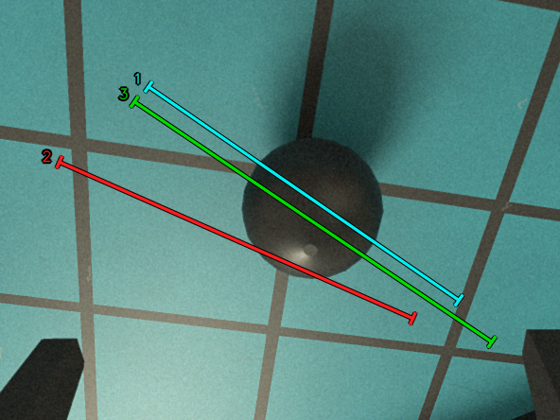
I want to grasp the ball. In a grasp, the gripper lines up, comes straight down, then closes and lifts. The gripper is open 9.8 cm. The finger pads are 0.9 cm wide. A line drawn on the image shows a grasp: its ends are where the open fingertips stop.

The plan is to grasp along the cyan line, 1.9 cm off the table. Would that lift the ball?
Yes
